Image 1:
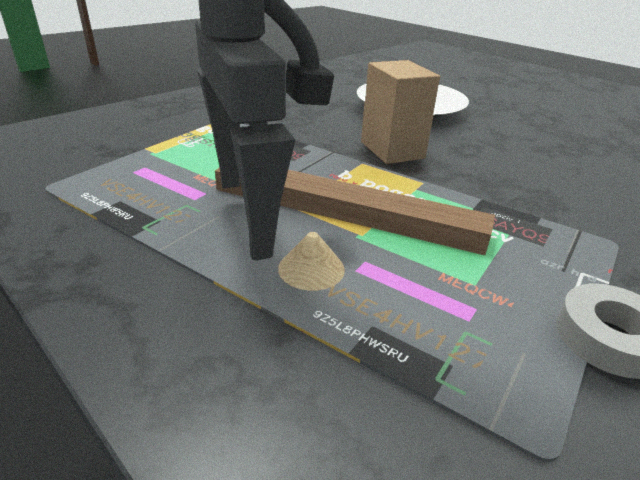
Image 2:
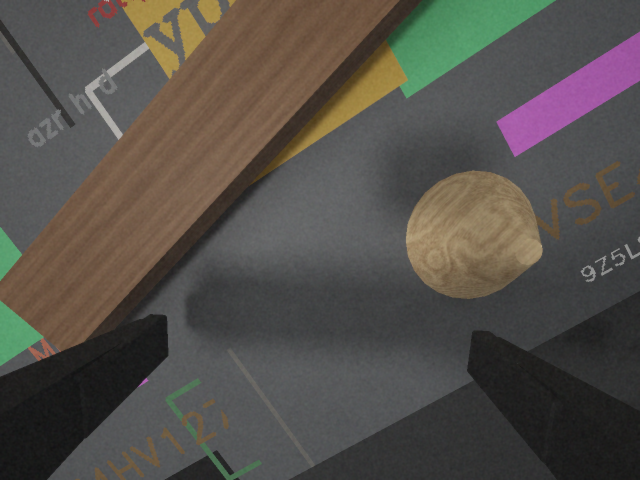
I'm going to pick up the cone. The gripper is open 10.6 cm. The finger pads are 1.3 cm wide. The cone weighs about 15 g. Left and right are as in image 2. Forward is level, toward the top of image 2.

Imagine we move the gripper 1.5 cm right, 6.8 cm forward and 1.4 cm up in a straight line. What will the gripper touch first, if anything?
The cone
